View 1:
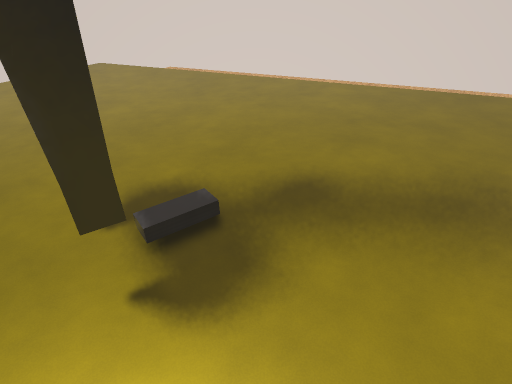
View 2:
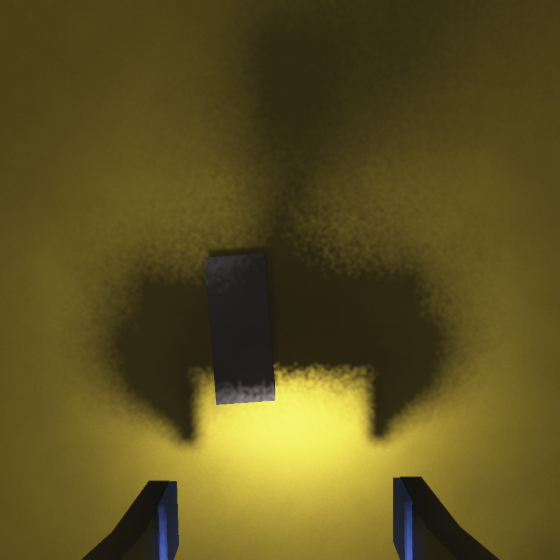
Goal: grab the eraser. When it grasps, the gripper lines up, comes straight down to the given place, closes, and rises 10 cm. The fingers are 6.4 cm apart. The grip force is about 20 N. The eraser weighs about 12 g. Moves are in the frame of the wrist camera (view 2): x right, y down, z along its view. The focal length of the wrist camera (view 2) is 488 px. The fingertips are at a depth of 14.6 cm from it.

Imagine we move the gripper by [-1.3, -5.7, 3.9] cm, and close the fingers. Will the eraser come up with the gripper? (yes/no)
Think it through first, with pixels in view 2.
Open fingertips: [164, 312] and [333, 309]
Their height above the table: 0.7 cm
Way in: clear.
The fingers overlap it by 0.5 cm from their tips.
Width at the pads: 2.2 cm
Once gripped, the pads press on it head-on.
Weight: about 12 g
Center of mass: [241, 327], 0.6 cm horizontally from the middle of where it's gripped
The pads can hold that.
Answer: yes

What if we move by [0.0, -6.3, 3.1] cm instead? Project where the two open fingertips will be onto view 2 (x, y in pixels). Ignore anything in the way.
[196, 298] and [372, 295]

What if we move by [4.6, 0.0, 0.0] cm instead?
[330, 512] and [544, 509]
